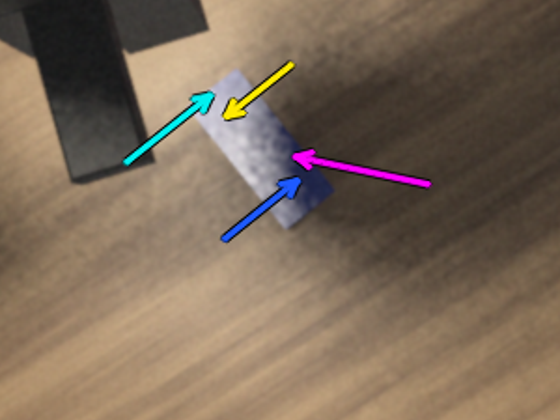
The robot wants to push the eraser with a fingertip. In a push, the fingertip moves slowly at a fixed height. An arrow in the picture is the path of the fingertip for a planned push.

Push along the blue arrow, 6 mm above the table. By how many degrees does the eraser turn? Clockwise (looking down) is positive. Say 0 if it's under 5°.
-42
